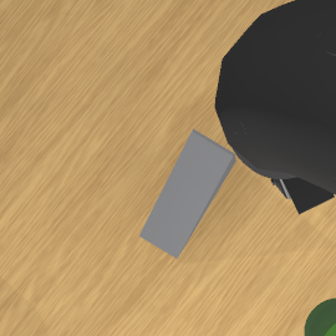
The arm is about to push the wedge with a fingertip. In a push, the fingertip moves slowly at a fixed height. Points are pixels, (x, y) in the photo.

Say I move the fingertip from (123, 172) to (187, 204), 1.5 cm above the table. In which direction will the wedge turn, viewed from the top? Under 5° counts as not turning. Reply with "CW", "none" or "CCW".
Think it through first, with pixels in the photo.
In the photo, it goes mostly right.
The center of mass is at (194, 182).
The push's line passes below the center of mass.
Pushing right, below the center of mass, turns it counterclockwise.
Answer: CCW
